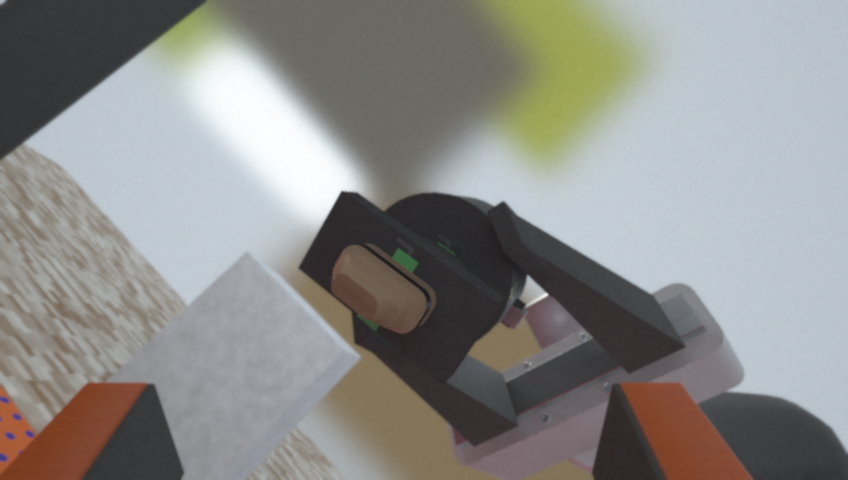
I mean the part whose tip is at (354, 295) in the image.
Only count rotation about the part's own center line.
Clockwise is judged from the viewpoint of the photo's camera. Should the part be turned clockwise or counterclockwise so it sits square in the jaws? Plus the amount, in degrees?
clockwise, 24°
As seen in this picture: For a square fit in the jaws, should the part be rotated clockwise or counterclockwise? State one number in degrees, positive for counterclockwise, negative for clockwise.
-24
